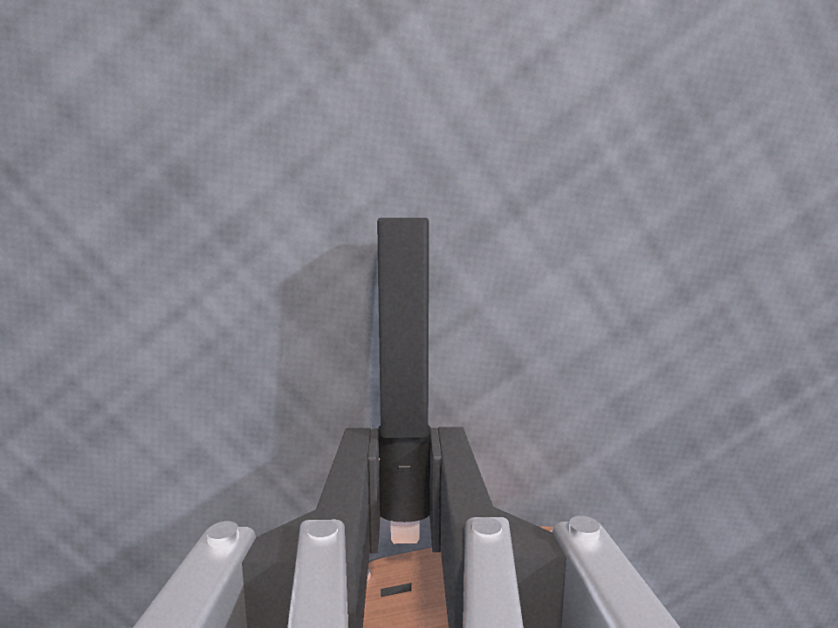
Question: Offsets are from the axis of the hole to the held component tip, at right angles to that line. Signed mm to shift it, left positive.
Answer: 4.9 mm
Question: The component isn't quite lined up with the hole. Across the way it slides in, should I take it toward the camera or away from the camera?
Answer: toward
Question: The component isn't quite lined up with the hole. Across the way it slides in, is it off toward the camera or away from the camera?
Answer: away
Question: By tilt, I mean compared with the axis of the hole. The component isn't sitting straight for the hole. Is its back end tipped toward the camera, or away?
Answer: Away
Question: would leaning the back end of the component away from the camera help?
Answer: no
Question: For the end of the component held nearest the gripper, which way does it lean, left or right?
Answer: right
